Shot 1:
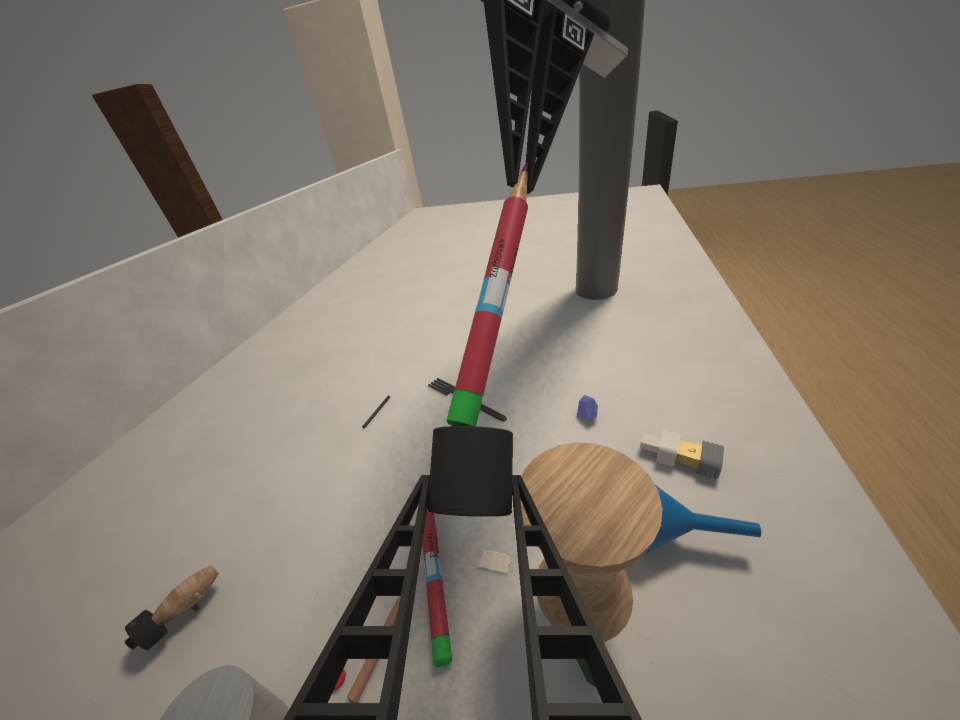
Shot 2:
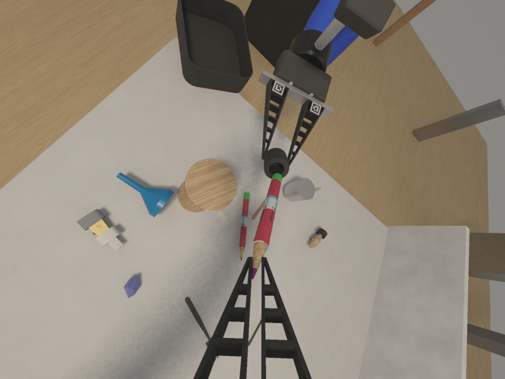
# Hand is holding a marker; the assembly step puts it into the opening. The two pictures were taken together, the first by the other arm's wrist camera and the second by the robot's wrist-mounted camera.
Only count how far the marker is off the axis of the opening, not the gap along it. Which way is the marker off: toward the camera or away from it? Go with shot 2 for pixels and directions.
Away from the camera, 10.5 mm.
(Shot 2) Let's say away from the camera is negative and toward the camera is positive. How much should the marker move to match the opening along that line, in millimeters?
+10.5 mm
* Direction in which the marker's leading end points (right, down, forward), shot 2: [0.22, -0.52, 0.83]
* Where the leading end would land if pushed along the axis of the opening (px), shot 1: (460, 433)
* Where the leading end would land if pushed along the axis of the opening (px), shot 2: (277, 176)
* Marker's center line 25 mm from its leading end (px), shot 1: (474, 372)
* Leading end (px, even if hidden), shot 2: (277, 177)
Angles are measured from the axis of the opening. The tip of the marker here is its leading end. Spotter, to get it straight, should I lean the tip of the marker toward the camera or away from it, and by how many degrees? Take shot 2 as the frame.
Toward the camera, 6°
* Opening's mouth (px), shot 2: (276, 169)
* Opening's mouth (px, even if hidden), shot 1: (473, 431)
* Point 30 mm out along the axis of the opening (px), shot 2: (278, 182)
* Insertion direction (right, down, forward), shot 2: [0.04, -0.59, 0.81]
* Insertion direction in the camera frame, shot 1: [-0.04, 0.95, -0.30]
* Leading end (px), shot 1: (460, 426)
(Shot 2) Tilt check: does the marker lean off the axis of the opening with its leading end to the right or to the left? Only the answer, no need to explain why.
Right
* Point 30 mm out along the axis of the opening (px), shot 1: (476, 360)
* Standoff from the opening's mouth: 2.8 mm
